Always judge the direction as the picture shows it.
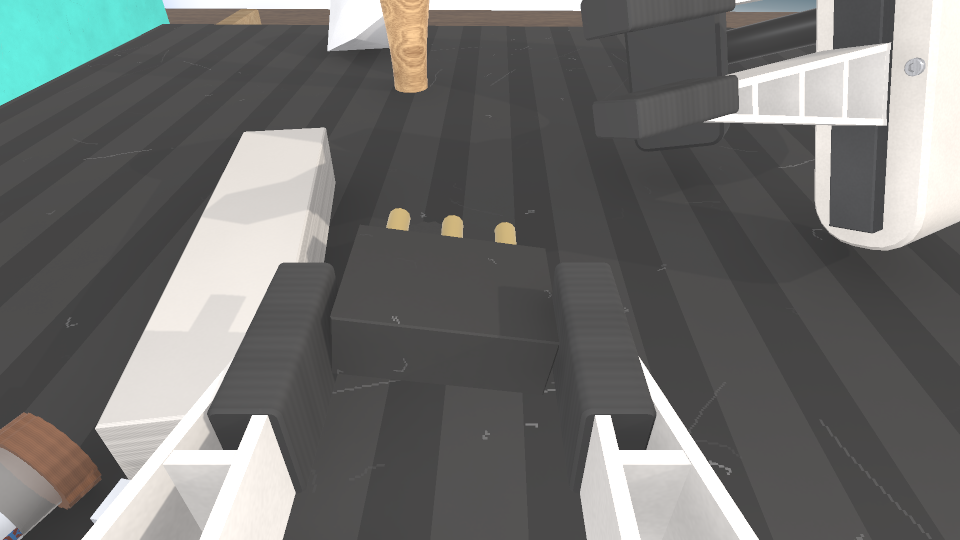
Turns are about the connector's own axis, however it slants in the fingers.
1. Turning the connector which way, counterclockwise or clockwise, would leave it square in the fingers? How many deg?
counterclockwise, 9 degrees

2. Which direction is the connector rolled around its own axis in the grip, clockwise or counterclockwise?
clockwise
